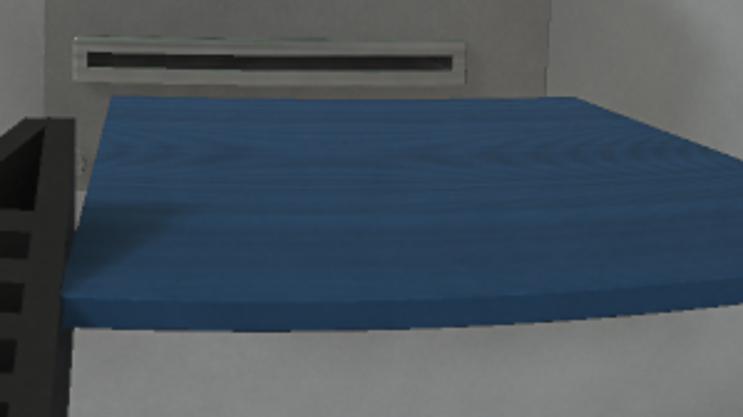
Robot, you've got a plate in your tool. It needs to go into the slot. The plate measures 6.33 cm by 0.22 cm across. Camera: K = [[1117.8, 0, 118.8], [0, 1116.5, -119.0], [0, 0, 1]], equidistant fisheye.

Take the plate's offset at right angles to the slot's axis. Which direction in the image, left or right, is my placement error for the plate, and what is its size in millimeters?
Right, 4 mm
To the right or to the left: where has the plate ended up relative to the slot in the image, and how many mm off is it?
To the right, 4 mm
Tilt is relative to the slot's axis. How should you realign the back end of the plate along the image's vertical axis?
Tilt it down
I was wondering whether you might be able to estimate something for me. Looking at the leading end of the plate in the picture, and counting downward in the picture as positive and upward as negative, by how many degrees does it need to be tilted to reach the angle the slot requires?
-2°
